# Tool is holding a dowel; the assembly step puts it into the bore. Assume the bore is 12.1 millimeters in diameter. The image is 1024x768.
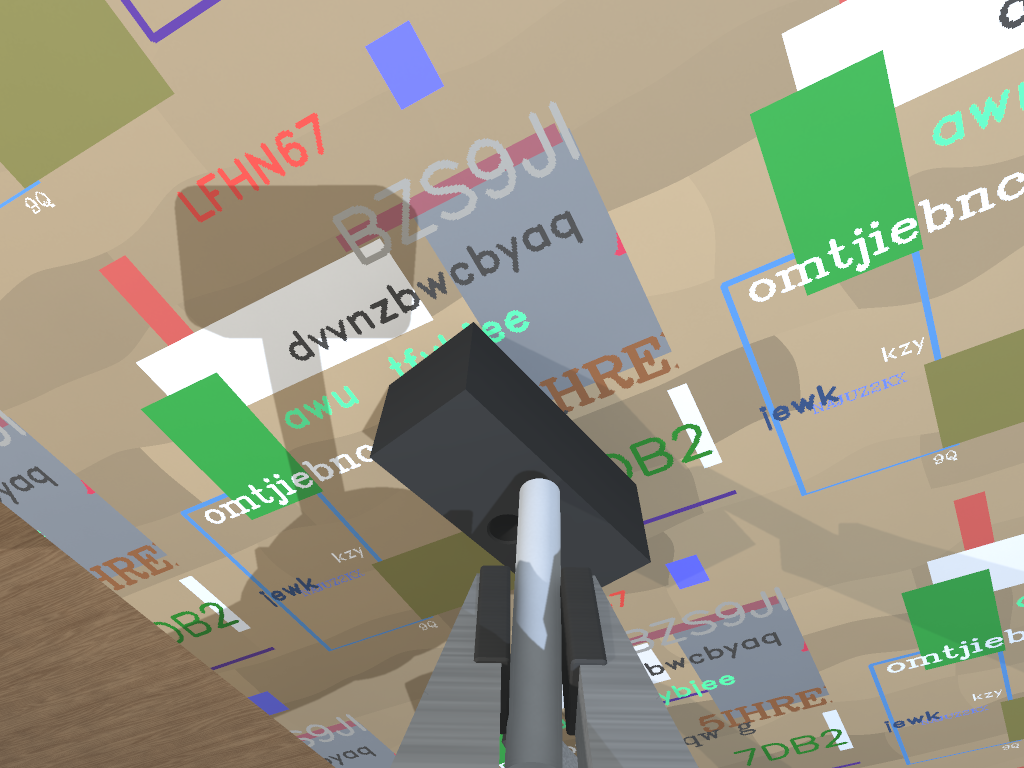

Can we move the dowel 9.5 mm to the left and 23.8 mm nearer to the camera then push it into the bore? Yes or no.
No. That move goes the wrong way. Move the dowel 9.5 mm to the left and 23.8 mm further from the camera. Then guide it straight in.
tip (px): (539, 493)
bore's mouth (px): (508, 529)
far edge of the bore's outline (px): (508, 542)
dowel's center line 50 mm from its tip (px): (536, 648)
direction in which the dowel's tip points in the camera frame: [0.05, -0.59, 0.81]
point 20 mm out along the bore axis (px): (506, 580)
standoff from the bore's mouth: 8.6 mm
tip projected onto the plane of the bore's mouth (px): (539, 472)
